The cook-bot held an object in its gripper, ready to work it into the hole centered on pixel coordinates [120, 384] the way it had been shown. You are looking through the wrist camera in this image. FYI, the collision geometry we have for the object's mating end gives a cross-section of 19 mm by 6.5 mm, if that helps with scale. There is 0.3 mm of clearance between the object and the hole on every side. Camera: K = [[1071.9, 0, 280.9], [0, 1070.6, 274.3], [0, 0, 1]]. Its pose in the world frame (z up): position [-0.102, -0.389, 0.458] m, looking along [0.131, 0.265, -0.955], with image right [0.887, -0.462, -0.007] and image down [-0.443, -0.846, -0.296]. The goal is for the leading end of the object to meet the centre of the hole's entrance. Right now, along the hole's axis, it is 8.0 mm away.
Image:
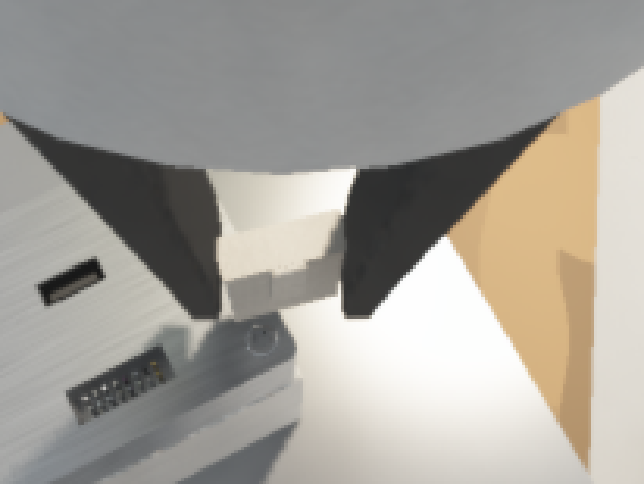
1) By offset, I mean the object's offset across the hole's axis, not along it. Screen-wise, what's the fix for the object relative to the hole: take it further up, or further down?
Take it further down on the screen.
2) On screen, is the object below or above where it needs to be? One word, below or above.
above
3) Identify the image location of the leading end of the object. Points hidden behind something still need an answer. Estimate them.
(281, 292)
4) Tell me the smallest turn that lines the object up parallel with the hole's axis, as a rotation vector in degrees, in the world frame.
[-1, 0, 0]
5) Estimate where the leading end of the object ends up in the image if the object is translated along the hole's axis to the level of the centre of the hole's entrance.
(282, 304)
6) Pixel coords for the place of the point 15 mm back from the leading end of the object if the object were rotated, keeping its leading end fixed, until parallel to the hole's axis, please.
(281, 267)
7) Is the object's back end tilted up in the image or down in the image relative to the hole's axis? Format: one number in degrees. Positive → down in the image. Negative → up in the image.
1
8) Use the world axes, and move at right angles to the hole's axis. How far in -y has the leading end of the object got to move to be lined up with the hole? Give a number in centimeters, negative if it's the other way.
0.0
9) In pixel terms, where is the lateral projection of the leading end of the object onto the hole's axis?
(113, 375)
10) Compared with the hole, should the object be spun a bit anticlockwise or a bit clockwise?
anticlockwise
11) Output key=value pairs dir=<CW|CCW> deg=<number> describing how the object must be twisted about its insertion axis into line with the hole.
dir=CCW deg=13
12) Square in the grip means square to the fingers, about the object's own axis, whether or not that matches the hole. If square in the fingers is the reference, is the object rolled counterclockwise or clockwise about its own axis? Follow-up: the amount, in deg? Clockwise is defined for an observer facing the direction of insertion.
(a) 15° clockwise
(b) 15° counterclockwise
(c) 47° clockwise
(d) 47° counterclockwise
b
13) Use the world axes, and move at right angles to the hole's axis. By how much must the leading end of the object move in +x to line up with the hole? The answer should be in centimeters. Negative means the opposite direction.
-3.3
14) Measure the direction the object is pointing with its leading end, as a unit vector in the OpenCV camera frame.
[0.00, 0.28, 0.96]
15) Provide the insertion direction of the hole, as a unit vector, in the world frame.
[0.00, 0.00, -1.00]
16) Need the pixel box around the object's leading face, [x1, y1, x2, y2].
[226, 262, 337, 322]
